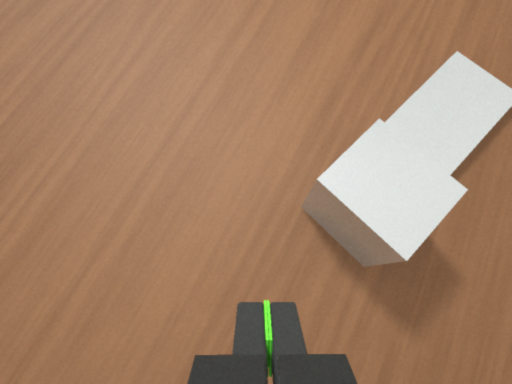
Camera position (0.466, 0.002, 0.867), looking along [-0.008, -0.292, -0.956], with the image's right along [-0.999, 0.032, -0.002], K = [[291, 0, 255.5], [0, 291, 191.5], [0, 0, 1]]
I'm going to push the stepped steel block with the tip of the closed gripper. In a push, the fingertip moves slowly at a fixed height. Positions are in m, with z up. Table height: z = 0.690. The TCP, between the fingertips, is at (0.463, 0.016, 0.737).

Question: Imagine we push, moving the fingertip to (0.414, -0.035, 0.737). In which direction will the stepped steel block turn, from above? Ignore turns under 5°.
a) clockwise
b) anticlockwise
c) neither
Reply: c

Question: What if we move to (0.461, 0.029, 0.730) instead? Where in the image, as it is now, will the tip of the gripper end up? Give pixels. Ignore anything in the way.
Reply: (270, 347)

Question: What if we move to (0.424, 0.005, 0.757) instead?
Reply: (375, 287)

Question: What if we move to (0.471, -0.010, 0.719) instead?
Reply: (245, 255)
